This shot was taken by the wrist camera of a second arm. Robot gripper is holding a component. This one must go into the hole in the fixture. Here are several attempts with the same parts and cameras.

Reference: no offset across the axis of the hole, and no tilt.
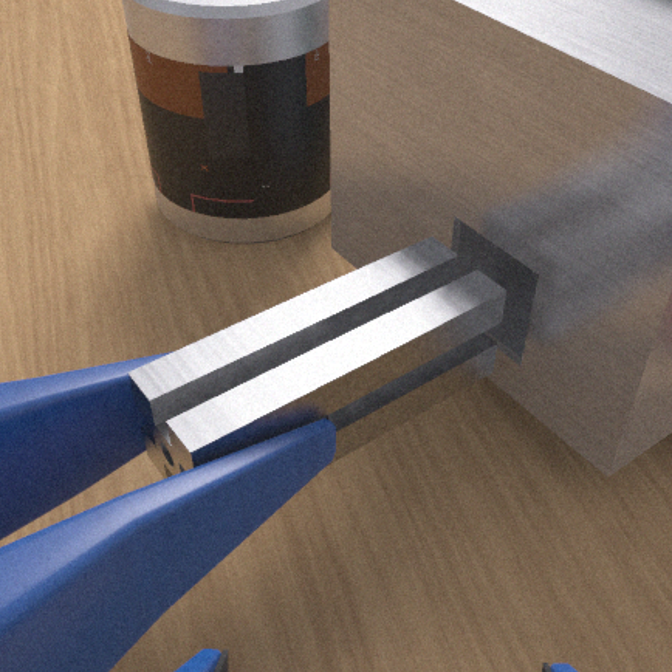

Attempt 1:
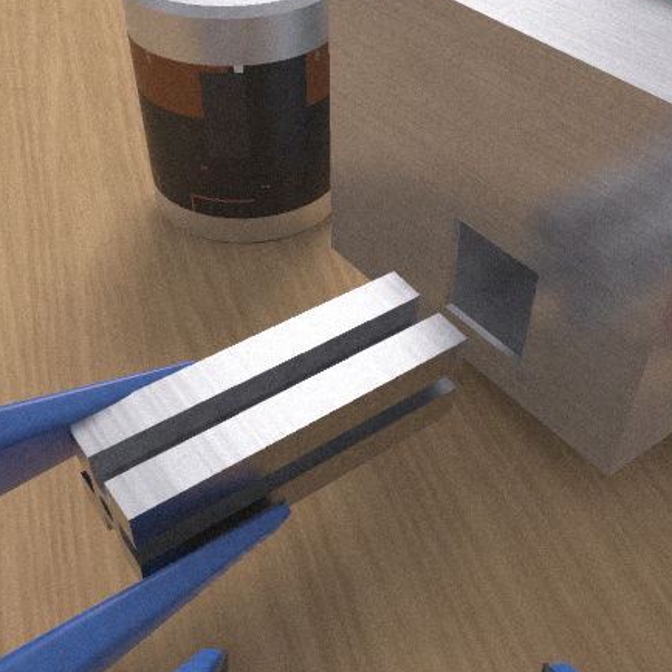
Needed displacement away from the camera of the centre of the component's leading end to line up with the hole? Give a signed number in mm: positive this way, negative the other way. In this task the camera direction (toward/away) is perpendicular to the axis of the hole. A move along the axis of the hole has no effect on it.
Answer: 0
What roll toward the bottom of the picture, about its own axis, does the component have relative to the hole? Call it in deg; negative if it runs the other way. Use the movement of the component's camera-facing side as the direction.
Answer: 5.0
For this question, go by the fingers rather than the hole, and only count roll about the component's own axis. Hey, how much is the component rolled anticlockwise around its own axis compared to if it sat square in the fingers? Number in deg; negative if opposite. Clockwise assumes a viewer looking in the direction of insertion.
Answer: 20.7
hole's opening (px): (487, 292)
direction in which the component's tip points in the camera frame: [0.79, -0.41, 0.45]
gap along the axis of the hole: 18 mm

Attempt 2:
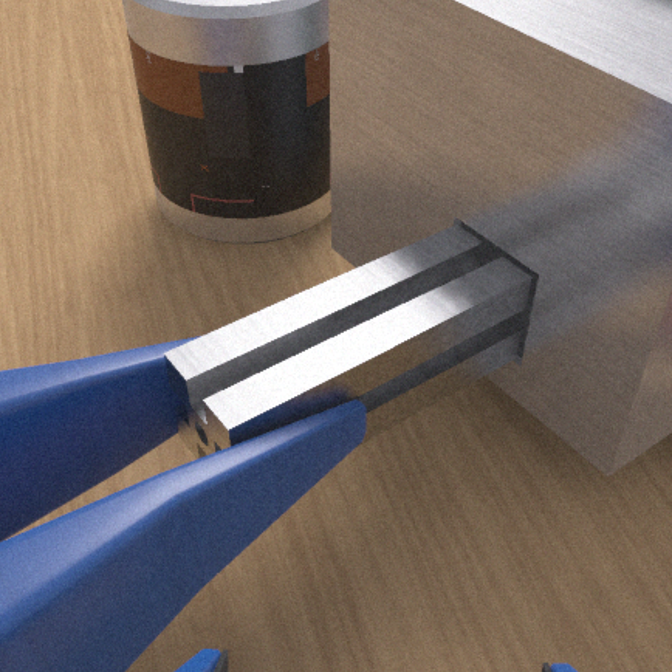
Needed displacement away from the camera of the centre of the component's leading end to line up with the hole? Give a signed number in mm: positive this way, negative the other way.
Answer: 0
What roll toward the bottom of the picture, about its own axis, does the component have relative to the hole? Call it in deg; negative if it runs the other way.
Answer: 0.0
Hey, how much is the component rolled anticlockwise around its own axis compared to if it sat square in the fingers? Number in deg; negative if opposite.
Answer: 0.0
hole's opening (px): (487, 292)
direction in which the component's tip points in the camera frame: [0.80, -0.40, 0.45]
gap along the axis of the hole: 0 mm

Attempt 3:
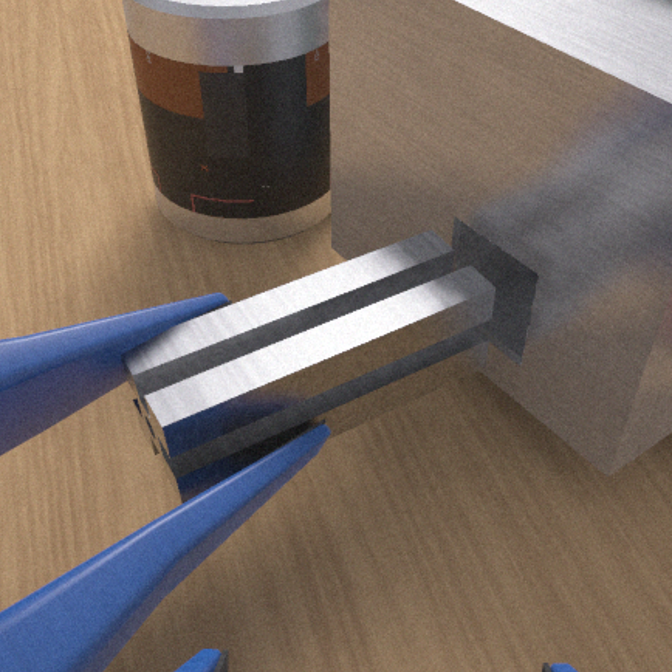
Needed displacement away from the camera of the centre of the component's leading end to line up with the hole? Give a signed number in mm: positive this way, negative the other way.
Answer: -1
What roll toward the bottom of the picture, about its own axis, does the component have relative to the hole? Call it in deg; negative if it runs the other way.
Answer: 0.2
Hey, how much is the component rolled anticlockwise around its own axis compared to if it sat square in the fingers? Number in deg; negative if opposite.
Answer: 22.9
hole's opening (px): (487, 292)
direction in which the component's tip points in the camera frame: [0.86, -0.36, 0.36]
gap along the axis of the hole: 6 mm

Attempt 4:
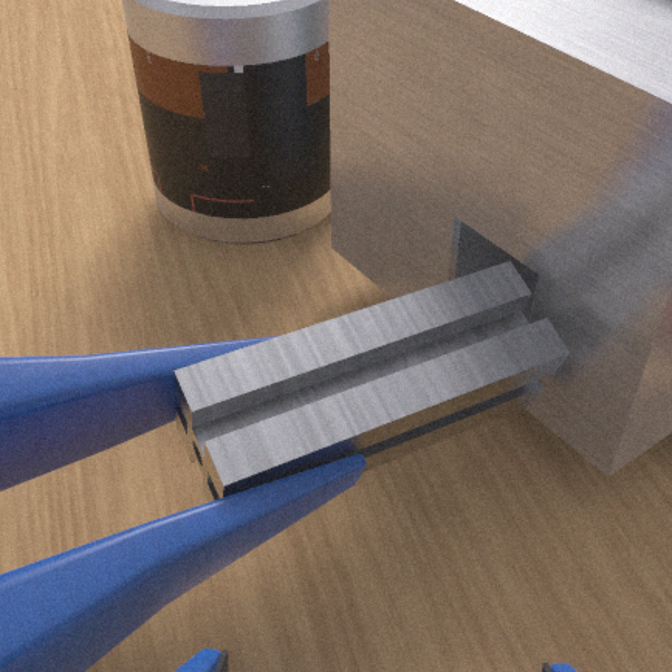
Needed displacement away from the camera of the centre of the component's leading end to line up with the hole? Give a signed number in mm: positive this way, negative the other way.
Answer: 7
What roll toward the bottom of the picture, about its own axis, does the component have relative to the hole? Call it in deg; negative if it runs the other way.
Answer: 19.0
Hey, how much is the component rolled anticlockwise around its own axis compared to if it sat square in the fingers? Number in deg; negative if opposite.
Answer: 0.0
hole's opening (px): (487, 292)
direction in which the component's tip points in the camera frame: [0.88, -0.31, 0.36]
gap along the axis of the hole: 3 mm

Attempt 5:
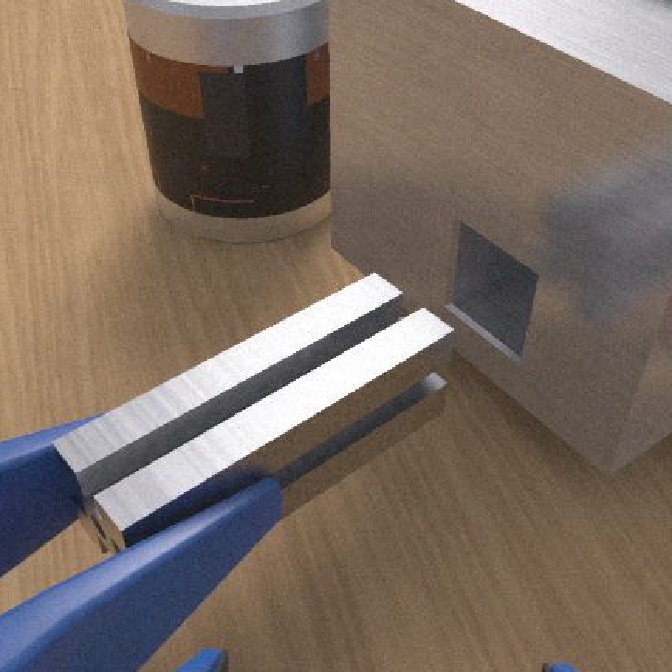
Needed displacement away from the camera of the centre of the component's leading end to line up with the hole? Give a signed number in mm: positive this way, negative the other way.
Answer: 1
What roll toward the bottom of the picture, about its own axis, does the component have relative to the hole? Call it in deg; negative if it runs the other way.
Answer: 0.0
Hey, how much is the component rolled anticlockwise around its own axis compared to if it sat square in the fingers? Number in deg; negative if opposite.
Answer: 0.0
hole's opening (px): (487, 292)
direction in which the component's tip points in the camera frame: [0.76, -0.44, 0.48]
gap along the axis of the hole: 21 mm

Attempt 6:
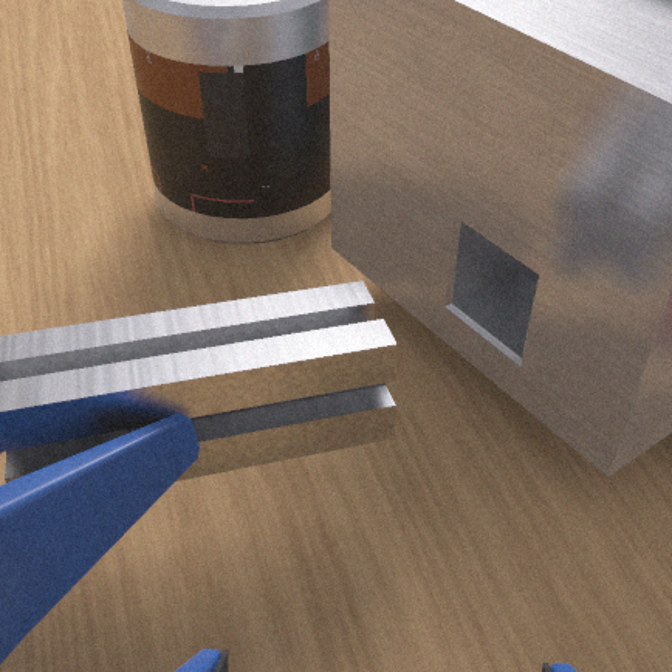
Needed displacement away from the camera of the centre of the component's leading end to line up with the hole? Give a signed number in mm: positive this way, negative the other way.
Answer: 3
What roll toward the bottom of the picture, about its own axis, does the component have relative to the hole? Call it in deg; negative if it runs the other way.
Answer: -7.0
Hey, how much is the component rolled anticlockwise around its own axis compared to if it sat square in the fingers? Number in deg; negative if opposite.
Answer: -3.2
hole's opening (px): (487, 292)
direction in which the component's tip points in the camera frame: [0.96, -0.17, 0.22]
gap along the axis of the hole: 29 mm

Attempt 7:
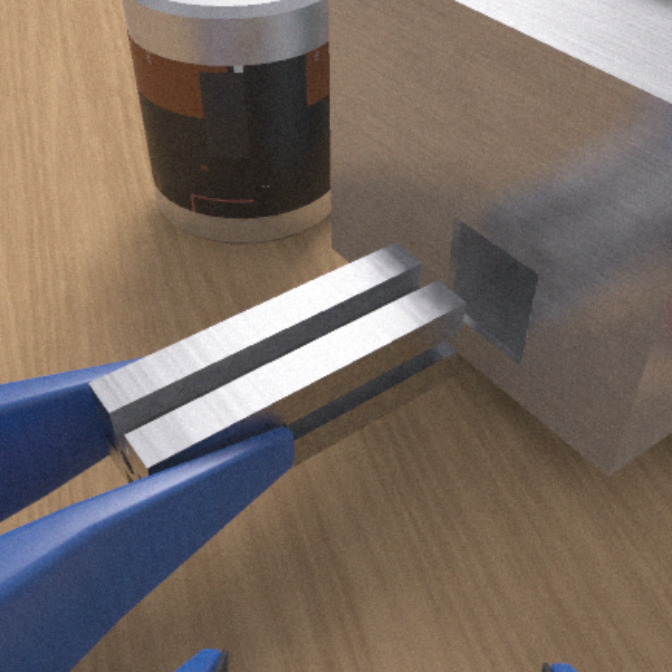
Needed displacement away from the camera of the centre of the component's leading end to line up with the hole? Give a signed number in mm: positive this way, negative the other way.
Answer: -5
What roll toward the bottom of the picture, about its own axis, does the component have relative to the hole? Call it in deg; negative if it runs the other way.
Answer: 3.8
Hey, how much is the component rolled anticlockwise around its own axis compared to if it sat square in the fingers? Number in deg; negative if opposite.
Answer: -3.8
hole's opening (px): (487, 292)
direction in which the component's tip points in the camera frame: [0.80, -0.42, 0.43]
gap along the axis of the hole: 11 mm
